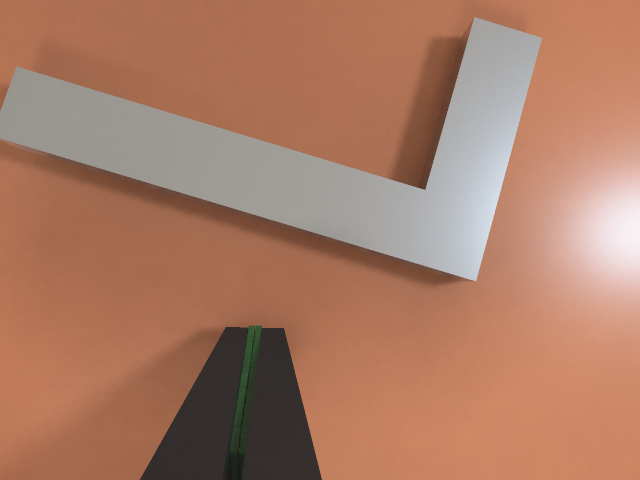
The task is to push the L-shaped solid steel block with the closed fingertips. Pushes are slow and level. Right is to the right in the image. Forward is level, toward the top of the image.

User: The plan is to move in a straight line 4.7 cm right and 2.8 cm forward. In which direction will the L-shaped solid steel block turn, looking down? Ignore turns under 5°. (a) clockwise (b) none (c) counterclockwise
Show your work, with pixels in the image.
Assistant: The push goes from (255, 346) to (444, 232).
In the image, it goes mostly right.
The center of mass is at (312, 161).
The push's line passes below the center of mass.
Pushing right, below the center of mass, turns it counterclockwise.
Answer: c
